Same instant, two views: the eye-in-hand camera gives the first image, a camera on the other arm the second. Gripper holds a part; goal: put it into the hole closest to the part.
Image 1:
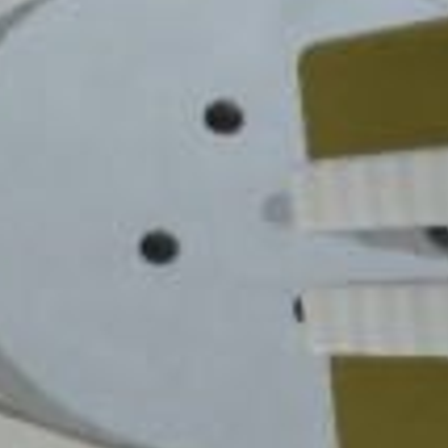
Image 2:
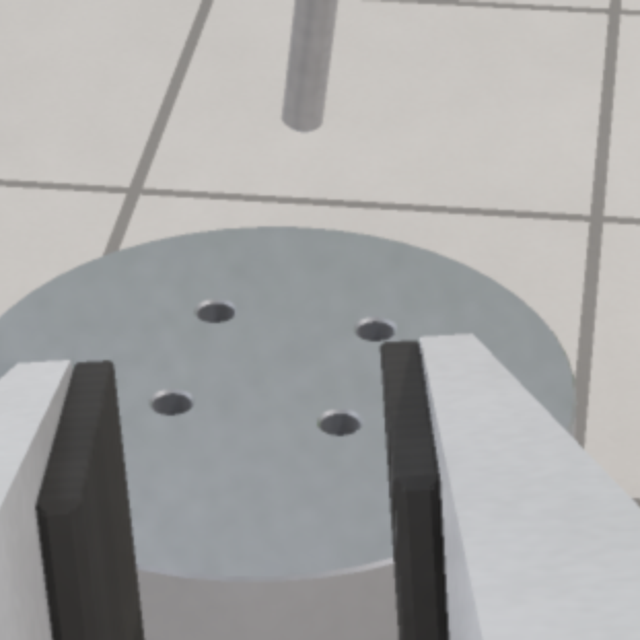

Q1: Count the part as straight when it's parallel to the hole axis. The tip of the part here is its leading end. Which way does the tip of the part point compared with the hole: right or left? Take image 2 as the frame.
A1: Left
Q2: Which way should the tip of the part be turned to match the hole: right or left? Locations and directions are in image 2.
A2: Right
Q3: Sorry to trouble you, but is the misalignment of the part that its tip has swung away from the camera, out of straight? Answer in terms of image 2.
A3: Yes
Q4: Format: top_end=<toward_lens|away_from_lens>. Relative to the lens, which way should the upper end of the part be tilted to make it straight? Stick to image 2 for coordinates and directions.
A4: top_end=away_from_lens
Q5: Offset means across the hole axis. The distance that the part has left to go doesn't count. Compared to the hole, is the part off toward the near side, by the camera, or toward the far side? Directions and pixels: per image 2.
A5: Toward the near side, 1.0 mm.
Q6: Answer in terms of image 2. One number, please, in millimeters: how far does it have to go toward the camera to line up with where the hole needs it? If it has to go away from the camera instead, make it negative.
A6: -1.0 mm
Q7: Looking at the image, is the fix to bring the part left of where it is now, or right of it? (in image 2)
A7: The fix is to bring it right.
